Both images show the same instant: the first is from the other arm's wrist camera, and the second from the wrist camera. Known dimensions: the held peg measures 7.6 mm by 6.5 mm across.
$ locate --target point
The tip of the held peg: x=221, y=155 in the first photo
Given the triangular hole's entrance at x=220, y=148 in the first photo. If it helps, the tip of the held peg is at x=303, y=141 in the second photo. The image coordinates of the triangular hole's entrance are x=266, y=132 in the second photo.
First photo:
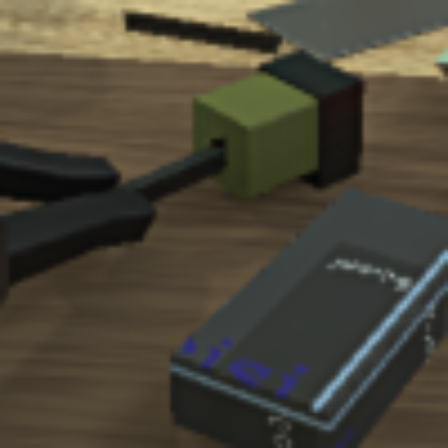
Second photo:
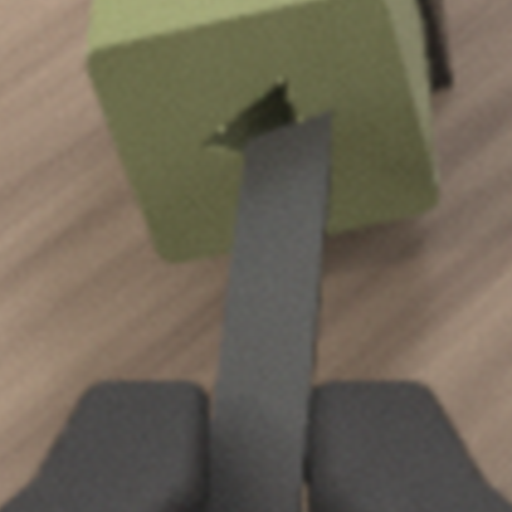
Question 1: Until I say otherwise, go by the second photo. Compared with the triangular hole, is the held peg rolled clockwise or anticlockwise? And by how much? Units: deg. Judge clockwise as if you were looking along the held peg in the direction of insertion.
Clockwise, 15°
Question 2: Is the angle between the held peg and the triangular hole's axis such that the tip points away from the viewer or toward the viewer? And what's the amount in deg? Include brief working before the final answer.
Tip at x=303, y=141
30 mm back along its center line: x=272, y=455
If it were straight, that would be at x=310, y=416
The difference has a component of 42.4 px away from the viewer
At about 11.08 px/mm, that's 42.4 / 11.08 = 3.8 mm
Its tail end leans asin(3.8 / 30) = 7° that way, so its tip points toward the viewer
Answer: Toward, 7°
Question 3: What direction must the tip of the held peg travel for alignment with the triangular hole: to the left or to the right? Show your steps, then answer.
Tip at x=303, y=141, triangular hole at x=266, y=132
Gap along the axis ≈ 2.0 mm
Pushed straight in, it lands at x=303, y=125
Its miss has a component of 36.6 px to the right
Scale that way ≈ 13.08 px/mm
Offset = 36.6 / 13.08 = 2.8 mm
Answer: Left
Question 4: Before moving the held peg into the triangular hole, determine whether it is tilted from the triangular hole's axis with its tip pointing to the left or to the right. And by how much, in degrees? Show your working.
Tip at x=303, y=141
30 mm back along its center line: x=272, y=455
If it were straight, that would be at x=310, y=416
The difference has a component of 38.0 px to the left
At about 15.34 px/mm, that's 38.0 / 15.34 = 2.5 mm
Its tail end leans asin(2.5 / 30) = 5° that way, so its tip points to the right
Answer: Right, 5°
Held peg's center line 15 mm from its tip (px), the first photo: x=171, y=177
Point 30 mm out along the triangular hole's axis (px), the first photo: x=125, y=187
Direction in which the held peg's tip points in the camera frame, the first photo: [0.80, -0.34, 0.49]
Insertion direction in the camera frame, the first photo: [0.73, -0.29, 0.62]
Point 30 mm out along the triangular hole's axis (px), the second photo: x=267, y=403
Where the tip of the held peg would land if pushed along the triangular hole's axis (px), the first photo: x=227, y=152
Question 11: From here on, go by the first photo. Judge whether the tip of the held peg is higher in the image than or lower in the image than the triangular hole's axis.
Lower
